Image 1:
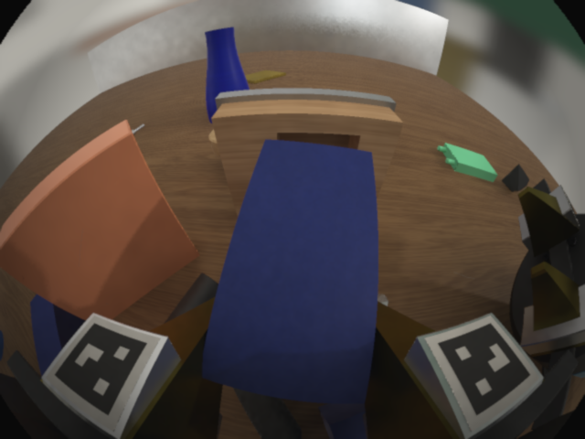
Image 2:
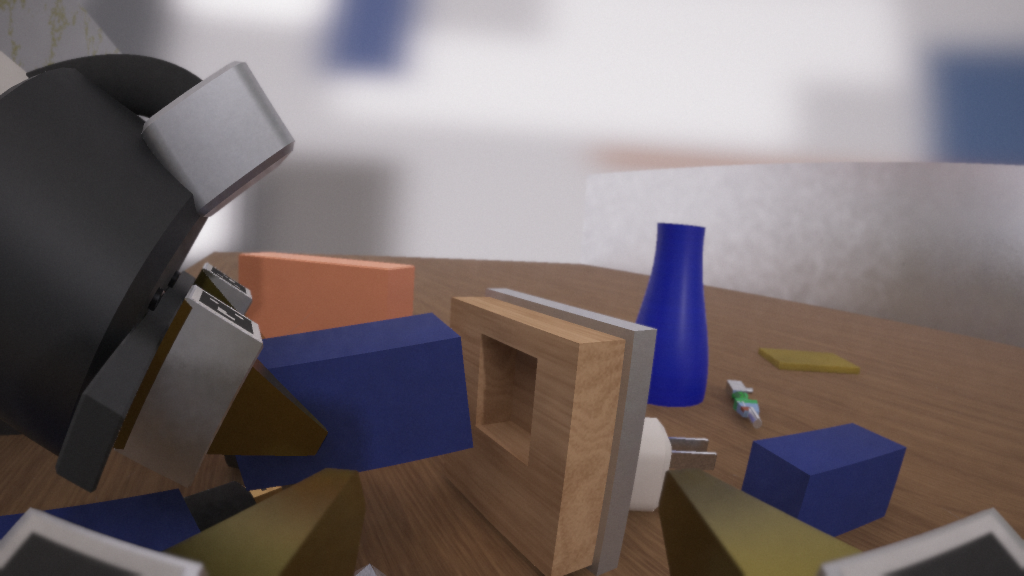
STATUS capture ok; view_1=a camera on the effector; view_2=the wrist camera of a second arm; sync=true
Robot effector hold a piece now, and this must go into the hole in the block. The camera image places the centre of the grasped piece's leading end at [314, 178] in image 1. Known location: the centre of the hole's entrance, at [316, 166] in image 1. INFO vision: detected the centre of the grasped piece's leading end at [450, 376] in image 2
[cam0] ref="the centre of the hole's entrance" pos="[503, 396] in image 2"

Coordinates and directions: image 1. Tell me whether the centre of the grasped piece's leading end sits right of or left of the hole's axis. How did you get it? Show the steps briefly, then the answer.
Tip at [314, 178], hole at [316, 166]
Gap along the axis ≈ 15.4 mm
Pushed straight in, it lands at [311, 152]
Its miss has a component of 3.0 px left
Scale that way ≈ 2.58 px/mm
Offset = 3.0 / 2.58 = 1.2 mm
So: Left
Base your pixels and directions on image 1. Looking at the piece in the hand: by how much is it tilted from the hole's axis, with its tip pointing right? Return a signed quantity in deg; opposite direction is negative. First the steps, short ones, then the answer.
Tip at [314, 178]
50 mm back along its center line: [289, 348]
If it were straight, that would be at [329, 350]
The difference has a component of 42.5 px left
At about 4.61 px/mm, that's 42.5 / 4.61 = 9.2 mm
Its rear end leans asin(9.2 / 50) = 11° that way, so its tip points right
So: 11
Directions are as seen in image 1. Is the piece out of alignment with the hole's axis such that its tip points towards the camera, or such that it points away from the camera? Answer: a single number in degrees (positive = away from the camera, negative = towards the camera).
-8
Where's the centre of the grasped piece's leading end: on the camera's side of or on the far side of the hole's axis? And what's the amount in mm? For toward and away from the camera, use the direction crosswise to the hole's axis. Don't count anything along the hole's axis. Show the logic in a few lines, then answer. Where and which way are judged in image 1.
Image 1: tip at [314, 178], hole at [316, 166]
Image 2: tip at [450, 376], hole at [503, 396]
Let g be the gap along the axis, d the offset away from image 1's camera, and s the offset to the right in image 1
s ≈ -1.2 mm
In image 1 it looks 3.8 mm out along the axis: 0.61 g + 0.79 d + 0.01 s = 3.8
In image 2 it looks 13.2 mm out along the axis: 0.87 g + 0.1 d - 0.49 s = 13.2
Solving: g = 15.3 mm, d = -7.0 mm
So: Camera's side, 7.0 mm
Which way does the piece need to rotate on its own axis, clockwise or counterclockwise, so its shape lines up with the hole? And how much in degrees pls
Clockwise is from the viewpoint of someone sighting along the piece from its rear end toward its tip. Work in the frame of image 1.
0 degrees
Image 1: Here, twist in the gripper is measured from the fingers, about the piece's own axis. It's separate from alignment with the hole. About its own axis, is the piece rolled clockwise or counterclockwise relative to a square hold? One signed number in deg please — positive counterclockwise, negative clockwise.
1
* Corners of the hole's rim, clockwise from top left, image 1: [276, 132], [360, 135], [346, 194], [280, 193]
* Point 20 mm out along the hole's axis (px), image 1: [321, 203]
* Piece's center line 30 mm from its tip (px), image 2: [340, 396]
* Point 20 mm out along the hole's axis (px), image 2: [437, 403]
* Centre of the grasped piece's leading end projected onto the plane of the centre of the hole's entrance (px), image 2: [500, 371]
